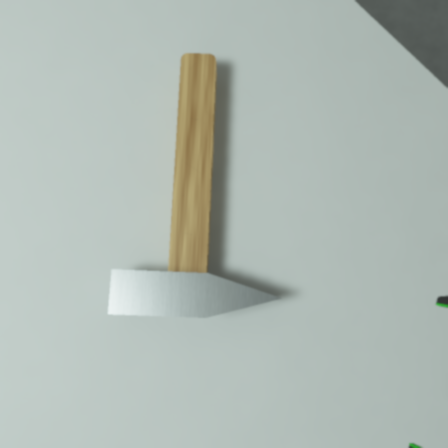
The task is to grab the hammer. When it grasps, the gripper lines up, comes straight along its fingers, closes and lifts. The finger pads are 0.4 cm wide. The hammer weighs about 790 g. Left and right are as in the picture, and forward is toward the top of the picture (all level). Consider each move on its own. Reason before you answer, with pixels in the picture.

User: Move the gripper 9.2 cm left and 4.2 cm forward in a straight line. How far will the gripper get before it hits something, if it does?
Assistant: Path of the gripper's tip: (424, 372) to (234, 284)
Height above the table: 12.0 cm to 12.0 cm
Nothing is in the way.
Answer: All the way

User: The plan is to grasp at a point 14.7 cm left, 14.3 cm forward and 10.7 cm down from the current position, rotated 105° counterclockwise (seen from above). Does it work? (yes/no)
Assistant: Open fingertips: (118, 157) and (202, 157)
Their height above the table: 1.3 cm
Way in: a finger hits the hammer at (202, 139).
Answer: no
